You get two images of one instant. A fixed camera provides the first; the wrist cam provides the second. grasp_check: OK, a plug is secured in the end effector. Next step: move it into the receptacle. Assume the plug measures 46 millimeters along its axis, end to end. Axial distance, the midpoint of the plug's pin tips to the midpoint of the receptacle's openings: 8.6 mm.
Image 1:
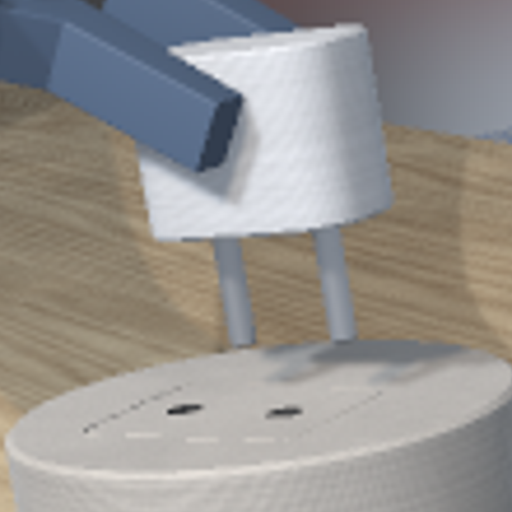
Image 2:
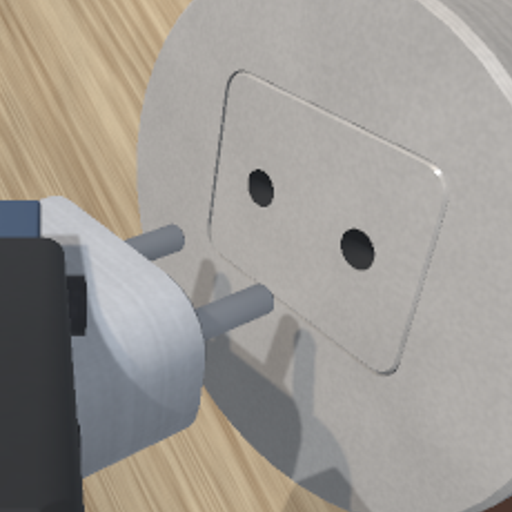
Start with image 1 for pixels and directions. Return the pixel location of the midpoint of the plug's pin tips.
[293, 343]
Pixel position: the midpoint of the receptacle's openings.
[234, 411]
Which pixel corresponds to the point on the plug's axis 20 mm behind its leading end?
[272, 215]
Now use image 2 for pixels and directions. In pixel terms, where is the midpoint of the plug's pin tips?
[219, 265]
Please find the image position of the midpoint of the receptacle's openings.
[306, 217]
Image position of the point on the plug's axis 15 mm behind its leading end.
[137, 296]
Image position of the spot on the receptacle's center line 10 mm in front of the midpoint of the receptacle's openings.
[250, 234]
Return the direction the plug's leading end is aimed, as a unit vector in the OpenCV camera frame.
[0.85, -0.28, 0.44]
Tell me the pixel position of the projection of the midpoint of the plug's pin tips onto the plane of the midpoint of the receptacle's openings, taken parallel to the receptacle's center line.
[264, 250]
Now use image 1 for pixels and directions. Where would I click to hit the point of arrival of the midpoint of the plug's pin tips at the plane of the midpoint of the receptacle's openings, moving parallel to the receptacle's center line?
[301, 396]
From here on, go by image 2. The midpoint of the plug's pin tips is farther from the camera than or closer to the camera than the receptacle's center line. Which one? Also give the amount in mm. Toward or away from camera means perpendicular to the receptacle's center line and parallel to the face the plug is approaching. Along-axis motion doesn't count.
11.0 mm farther
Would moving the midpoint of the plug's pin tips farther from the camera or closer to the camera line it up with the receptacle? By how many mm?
11.0 mm closer
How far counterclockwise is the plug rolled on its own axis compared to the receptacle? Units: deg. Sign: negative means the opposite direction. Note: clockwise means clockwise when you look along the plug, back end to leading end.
0.4
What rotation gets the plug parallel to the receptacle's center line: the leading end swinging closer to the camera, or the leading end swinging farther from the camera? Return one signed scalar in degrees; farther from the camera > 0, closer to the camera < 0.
-2.0
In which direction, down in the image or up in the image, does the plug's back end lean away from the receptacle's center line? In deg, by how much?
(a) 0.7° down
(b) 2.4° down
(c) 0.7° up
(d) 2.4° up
b
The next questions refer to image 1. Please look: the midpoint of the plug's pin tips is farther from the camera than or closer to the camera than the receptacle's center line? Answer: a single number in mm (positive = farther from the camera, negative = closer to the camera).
3.8
